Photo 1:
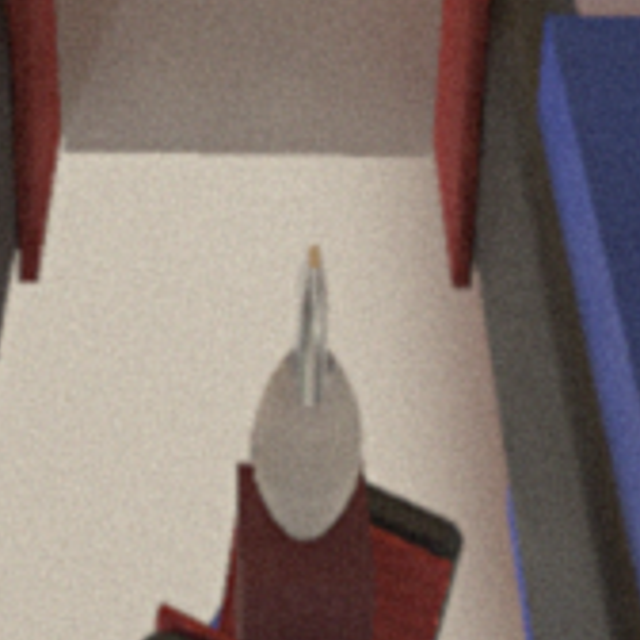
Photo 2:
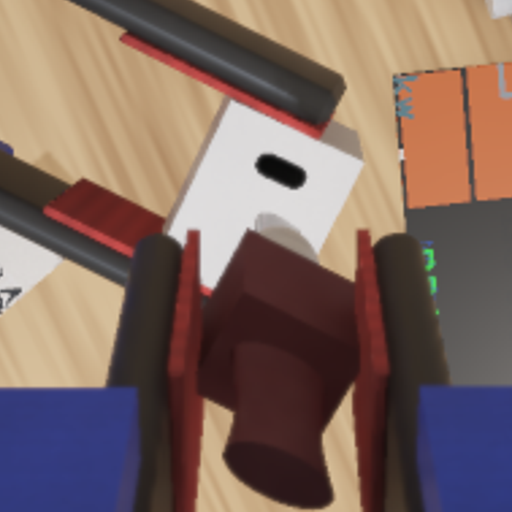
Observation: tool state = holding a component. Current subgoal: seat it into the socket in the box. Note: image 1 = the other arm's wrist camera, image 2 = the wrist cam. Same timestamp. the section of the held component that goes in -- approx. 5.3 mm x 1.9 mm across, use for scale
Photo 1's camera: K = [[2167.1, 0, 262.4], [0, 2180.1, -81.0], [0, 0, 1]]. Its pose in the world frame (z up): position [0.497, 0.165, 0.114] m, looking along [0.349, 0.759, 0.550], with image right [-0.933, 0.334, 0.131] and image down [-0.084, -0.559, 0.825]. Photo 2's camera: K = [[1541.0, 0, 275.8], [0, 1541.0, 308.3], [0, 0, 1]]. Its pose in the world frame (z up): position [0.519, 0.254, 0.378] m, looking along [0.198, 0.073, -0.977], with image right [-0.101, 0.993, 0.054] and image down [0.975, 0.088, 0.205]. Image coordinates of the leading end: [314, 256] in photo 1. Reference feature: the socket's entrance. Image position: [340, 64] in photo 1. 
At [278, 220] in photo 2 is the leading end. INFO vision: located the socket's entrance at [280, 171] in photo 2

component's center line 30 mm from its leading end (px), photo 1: [303, 552]
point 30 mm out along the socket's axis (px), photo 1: [325, 399]
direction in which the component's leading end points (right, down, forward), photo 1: [0.01, -0.83, -0.56]
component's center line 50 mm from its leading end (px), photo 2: [278, 400]
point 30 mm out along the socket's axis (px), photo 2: [281, 246]
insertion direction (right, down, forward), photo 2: [0.00, -0.34, 0.94]
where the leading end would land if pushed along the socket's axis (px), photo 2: [278, 180]
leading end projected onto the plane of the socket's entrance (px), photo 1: [321, 61]
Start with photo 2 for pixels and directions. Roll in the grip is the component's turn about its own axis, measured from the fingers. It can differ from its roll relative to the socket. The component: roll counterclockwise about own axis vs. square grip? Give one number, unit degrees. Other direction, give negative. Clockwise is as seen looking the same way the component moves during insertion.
-28
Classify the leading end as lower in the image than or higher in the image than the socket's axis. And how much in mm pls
lower, 1.2 mm
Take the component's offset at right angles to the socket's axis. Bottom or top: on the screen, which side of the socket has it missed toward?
bottom
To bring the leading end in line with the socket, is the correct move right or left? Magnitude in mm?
right, 0.3 mm
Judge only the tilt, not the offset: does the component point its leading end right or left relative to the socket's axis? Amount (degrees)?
0°
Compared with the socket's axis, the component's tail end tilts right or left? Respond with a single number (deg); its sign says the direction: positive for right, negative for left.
0
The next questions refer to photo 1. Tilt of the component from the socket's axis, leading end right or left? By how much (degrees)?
0°
